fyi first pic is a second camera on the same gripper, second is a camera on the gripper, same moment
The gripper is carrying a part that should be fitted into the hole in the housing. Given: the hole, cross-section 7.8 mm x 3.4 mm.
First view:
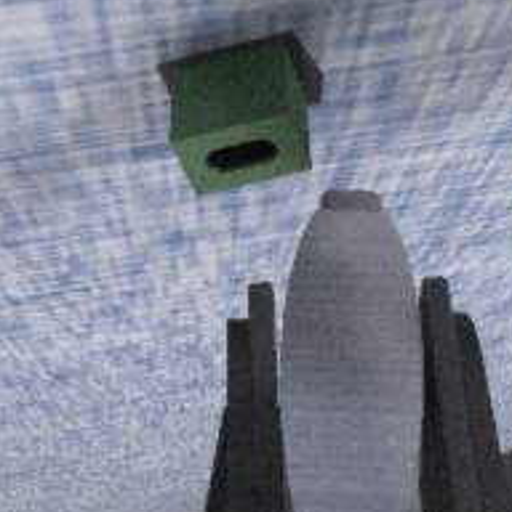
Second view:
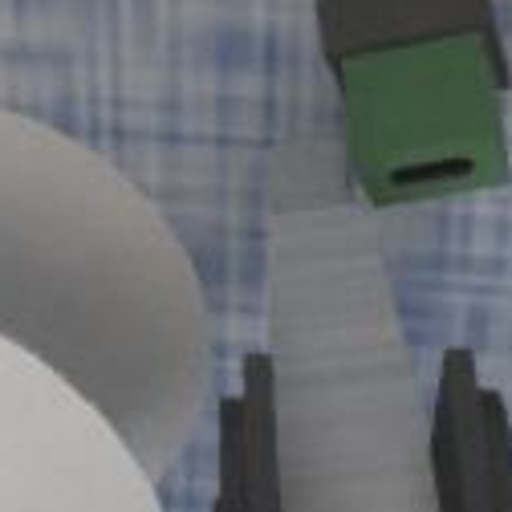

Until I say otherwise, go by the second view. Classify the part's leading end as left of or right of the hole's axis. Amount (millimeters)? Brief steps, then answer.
Tip at (304, 144), hole at (432, 172)
Gap along the axis ≈ 0.8 mm
Pushed straight in, it lands at (303, 137)
Its miss has a component of 124.8 px left
Scale that way ≈ 10.54 px/mm
Offset = 124.8 / 10.54 = 11.8 mm
Answer: Left, 11.8 mm
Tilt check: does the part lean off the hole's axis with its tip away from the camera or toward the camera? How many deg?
Toward, 19 deg
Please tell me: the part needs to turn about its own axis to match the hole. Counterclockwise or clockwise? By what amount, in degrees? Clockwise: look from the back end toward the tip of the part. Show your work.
Across its tip, its midline runs from (265, 149) to (343, 139)
Matched to the hole, that would run from (266, 151) to (342, 137)
So it's rolled about 17° clockwise
Answer: Counterclockwise, 17 deg
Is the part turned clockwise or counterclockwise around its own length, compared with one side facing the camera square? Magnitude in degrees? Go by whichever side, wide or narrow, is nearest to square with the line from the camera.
Clockwise, 5 deg
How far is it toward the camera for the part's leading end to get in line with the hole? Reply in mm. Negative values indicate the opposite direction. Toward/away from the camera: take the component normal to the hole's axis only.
-8.4
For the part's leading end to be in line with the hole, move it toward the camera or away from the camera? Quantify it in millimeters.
Away, 8.4 mm
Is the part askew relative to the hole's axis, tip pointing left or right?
Left
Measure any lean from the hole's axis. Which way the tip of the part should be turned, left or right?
It should be turned to the right.
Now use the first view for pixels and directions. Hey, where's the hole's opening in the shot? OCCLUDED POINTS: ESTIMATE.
(241, 156)
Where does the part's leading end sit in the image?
(351, 200)
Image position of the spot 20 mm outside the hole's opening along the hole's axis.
(245, 299)
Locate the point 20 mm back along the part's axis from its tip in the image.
(350, 297)
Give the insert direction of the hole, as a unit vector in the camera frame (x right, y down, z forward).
[-0.03, -0.59, 0.81]
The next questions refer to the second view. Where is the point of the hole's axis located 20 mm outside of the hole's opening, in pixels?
(457, 368)
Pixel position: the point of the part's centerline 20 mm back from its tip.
(335, 365)
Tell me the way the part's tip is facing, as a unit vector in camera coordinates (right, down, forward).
[-0.13, -0.93, 0.36]
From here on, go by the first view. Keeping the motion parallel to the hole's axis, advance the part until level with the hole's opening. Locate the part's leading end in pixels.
(350, 195)
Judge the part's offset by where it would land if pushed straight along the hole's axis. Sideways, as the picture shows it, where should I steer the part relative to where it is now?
Further left
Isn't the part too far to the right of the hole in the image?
Yes
